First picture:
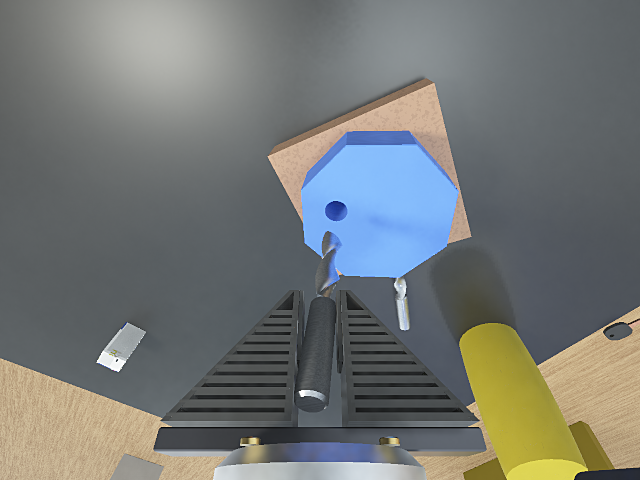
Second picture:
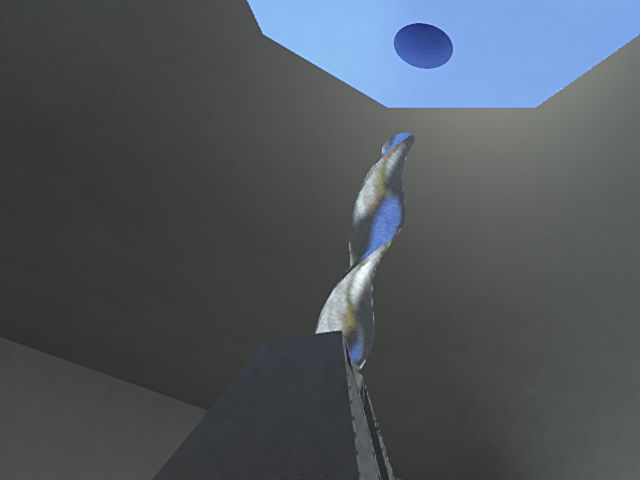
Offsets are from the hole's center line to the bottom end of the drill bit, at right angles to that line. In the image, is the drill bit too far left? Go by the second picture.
No
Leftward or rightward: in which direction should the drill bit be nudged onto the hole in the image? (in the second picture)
Leftward
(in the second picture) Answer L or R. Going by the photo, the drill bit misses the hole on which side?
R
